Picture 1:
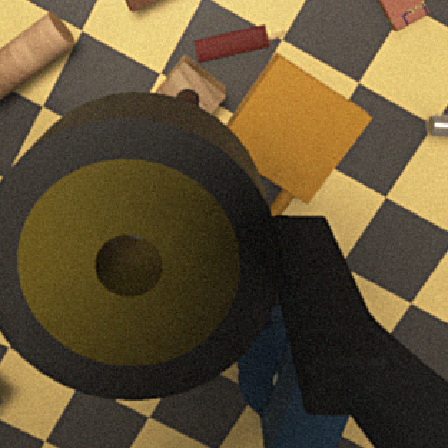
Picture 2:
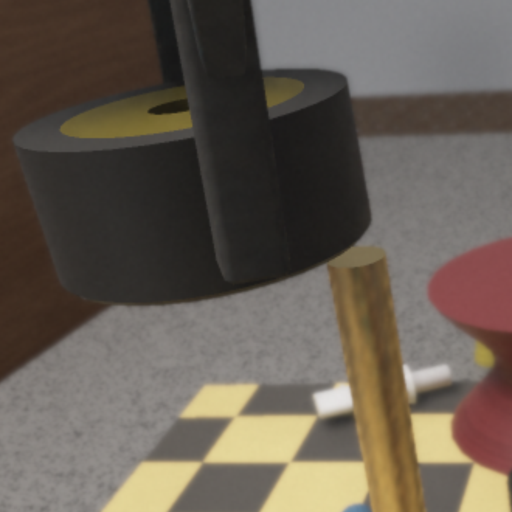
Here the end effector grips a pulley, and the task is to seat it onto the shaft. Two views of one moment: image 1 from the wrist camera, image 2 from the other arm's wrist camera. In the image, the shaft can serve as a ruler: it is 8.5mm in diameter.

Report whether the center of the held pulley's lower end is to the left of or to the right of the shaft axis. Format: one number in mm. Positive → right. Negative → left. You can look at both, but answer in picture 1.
-5.8

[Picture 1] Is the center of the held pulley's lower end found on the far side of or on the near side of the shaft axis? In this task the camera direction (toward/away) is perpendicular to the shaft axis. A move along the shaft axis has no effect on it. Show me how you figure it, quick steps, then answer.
Picture 1: leading end at x=141, y=213, shaft at x=160, y=293
Picture 2: leading end at x=219, y=246, shaft at x=355, y=256
Let g be the gap along the axis, d the offset away from picture 1's camera, and s the offset to the right in picture 1
s ≈ -5.8 mm
In picture 1 it looks -11.9 mm out along the axis: 0.51 g + 0.86 d + 0.04 s = -11.9
In picture 2 it looks 4.0 mm out along the axis: 0.94 g + 0.33 s = 4.0
Solving: g = 6.3 mm, d = -17.3 mm
Final answer: Near side

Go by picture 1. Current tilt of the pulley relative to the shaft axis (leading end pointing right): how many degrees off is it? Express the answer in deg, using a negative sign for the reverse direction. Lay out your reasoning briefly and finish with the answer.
Leading end at x=141, y=213
10 mm back along its center line: x=134, y=239
If it were straight, that would be at x=133, y=240
The difference has a component of 0.9 px right
At about 6.81 px/mm, that's 0.9 / 6.81 = 0.1 mm
Its back end leans asin(0.1 / 10) = 1° that way, so its leading end points left
Final answer: -1
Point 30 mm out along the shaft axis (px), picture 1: x=143, y=415
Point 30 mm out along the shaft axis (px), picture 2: x=317, y=33
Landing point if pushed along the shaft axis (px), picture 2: x=230, y=290
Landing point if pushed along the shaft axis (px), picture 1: x=144, y=198

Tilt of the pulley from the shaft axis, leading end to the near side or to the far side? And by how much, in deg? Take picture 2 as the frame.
Near side, 1°
